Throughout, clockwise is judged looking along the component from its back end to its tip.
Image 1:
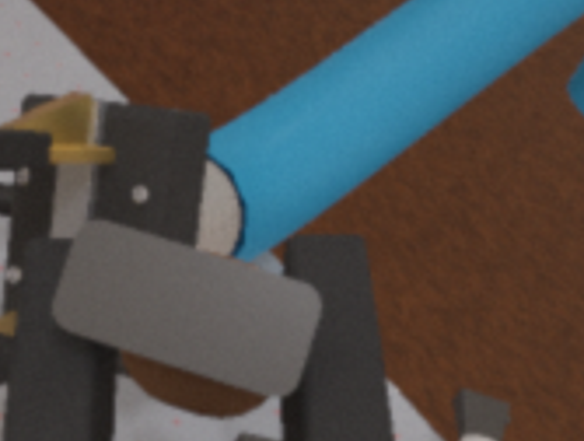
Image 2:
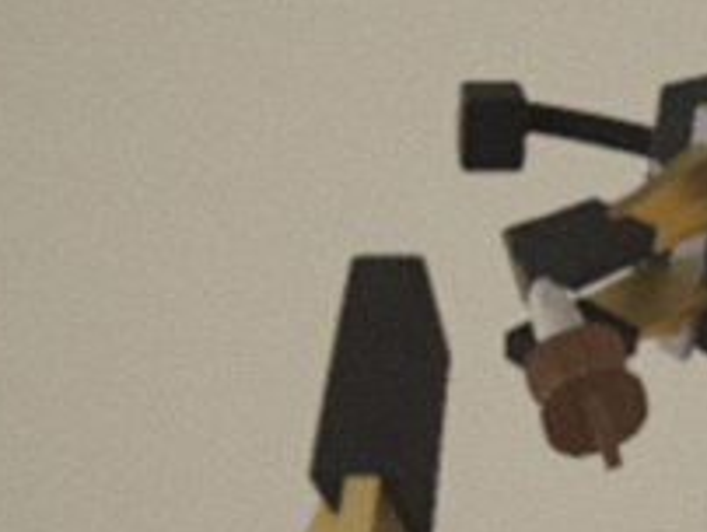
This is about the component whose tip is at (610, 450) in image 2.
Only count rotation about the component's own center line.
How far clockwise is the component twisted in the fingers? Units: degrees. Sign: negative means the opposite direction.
19
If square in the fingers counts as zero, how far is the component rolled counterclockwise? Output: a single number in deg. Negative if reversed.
-19
